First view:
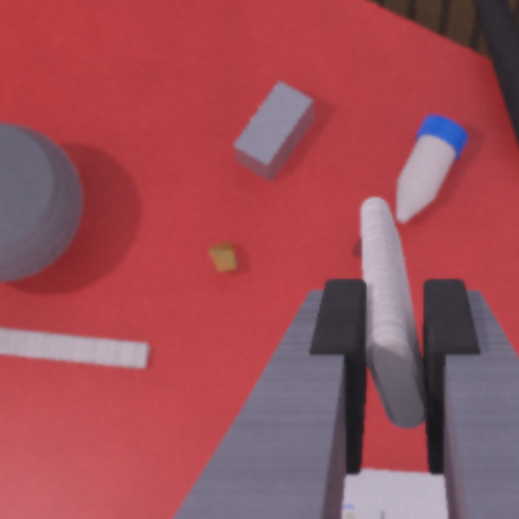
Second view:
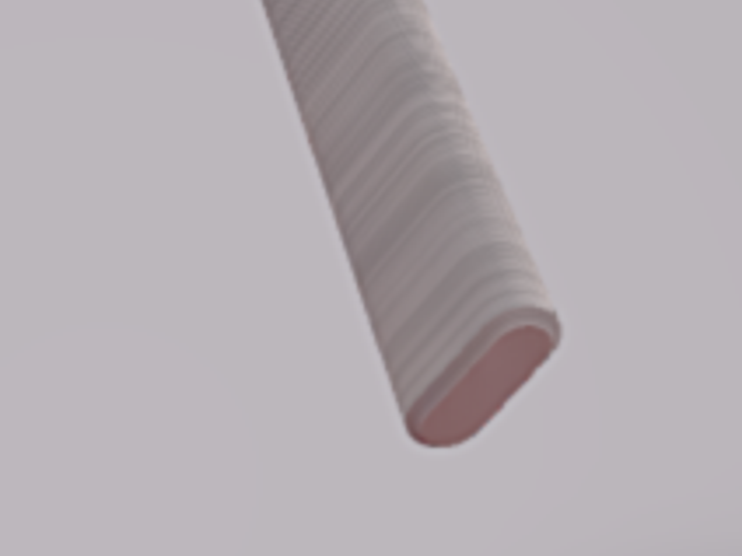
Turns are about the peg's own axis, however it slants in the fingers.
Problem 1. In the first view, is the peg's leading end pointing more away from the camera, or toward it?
Away

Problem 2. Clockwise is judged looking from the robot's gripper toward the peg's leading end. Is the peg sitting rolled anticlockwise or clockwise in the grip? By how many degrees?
Anticlockwise, 19 degrees

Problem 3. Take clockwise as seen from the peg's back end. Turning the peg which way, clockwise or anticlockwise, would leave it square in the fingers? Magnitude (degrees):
Clockwise, 19 degrees

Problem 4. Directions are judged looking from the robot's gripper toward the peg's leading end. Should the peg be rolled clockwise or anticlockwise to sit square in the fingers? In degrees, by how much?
Clockwise, 19 degrees

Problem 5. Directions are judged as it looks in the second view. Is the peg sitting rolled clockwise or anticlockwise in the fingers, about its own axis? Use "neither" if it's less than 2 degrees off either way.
Clockwise
